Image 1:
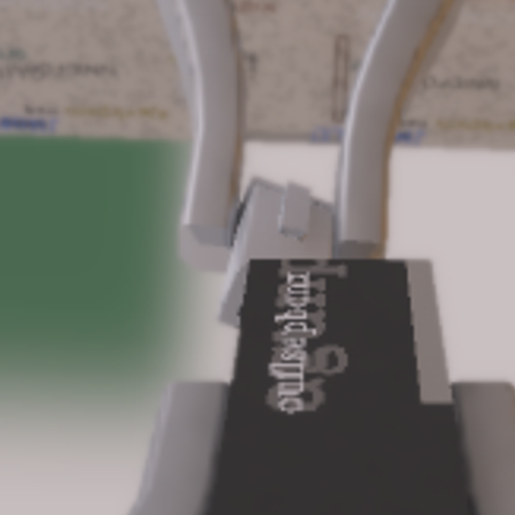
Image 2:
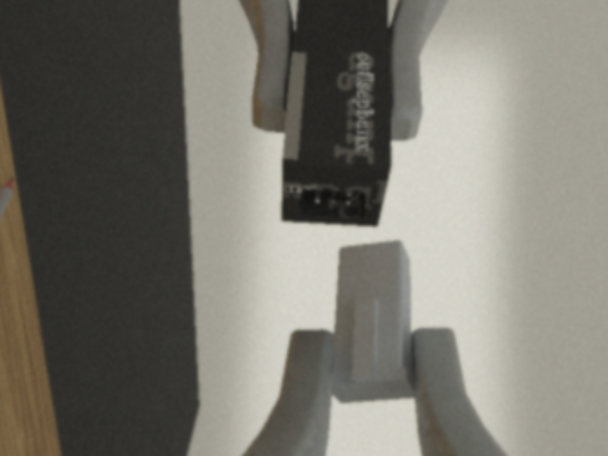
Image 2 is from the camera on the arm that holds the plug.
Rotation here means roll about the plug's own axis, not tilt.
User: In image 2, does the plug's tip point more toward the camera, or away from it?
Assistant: Away
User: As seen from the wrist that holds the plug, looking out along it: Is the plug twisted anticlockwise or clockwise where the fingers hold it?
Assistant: Anticlockwise
